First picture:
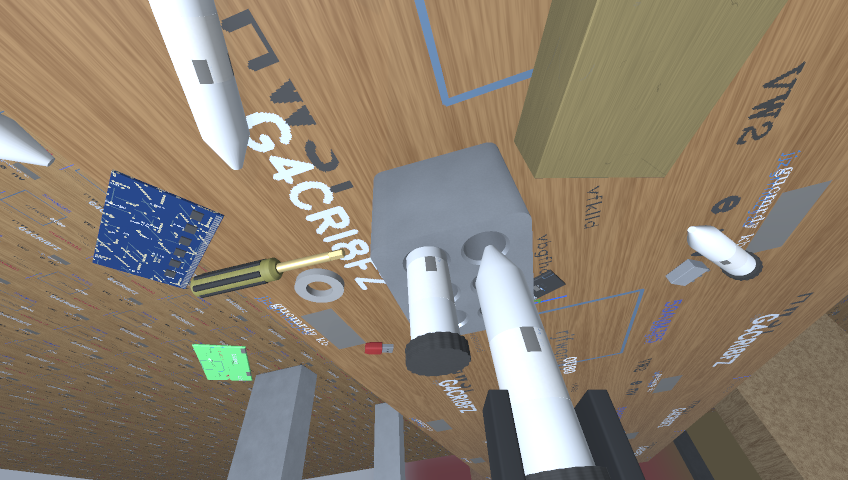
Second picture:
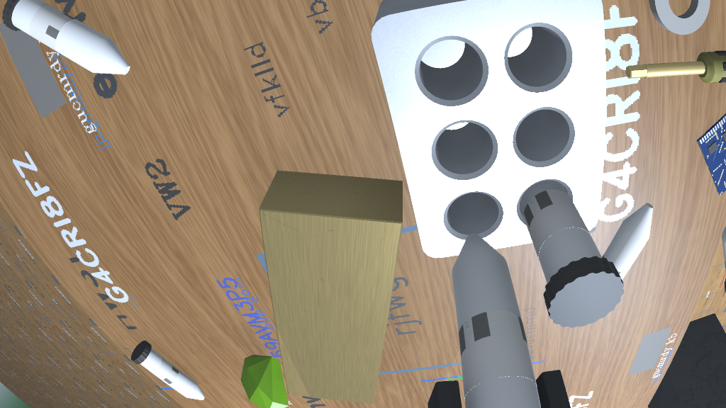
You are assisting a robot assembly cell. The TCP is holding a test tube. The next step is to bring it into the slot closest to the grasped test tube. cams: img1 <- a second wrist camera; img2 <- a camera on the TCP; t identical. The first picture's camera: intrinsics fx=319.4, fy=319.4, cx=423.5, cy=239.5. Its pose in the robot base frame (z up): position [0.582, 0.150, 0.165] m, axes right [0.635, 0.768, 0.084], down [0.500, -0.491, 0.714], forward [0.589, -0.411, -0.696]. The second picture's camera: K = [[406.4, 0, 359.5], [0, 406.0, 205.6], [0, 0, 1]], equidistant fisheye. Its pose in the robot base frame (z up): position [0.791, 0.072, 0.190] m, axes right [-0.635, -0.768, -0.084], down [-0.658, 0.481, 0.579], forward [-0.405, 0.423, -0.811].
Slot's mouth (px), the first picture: (485, 249)
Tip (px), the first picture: (489, 248)
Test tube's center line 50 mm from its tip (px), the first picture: (520, 351)
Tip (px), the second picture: (473, 238)
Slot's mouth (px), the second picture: (473, 216)
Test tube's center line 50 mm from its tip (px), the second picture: (492, 341)
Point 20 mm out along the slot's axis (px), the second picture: (481, 250)
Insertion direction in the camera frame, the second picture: [0.08, -0.58, 0.81]
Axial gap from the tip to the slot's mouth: 5.7 mm
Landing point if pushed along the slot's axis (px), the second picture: (471, 229)
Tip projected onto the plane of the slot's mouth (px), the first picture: (487, 240)
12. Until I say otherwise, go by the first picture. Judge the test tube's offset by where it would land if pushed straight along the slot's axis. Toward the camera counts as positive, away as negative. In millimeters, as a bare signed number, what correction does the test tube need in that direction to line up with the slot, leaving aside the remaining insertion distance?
-5.9
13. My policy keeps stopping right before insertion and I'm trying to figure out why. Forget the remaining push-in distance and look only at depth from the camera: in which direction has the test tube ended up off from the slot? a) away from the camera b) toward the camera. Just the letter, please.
b
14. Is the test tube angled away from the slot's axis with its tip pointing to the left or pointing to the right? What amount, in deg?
0°
